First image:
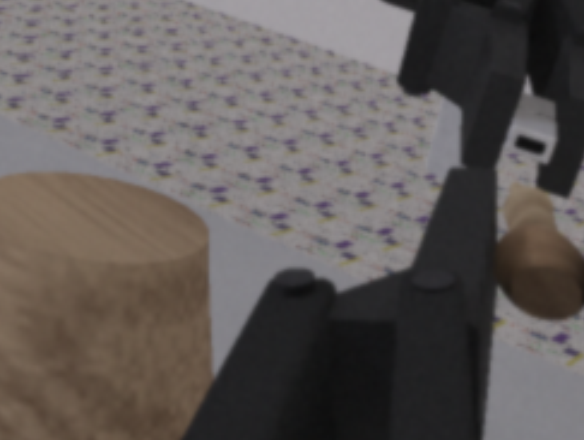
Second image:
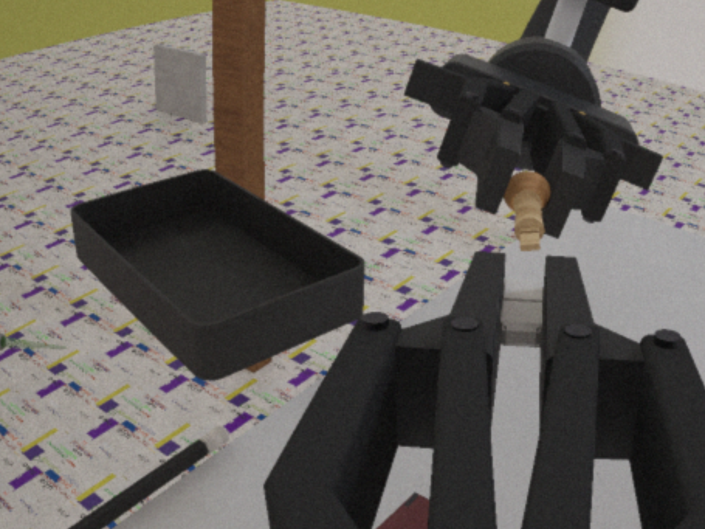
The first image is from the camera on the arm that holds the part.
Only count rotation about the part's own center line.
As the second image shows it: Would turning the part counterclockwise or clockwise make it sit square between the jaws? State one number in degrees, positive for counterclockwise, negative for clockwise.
-26
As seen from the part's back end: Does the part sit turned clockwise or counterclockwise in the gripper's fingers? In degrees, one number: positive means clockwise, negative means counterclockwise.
26
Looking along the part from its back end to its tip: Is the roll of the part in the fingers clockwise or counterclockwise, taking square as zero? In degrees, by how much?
Clockwise, 26 degrees
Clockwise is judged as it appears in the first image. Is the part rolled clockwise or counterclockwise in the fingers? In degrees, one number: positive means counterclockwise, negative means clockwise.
-26
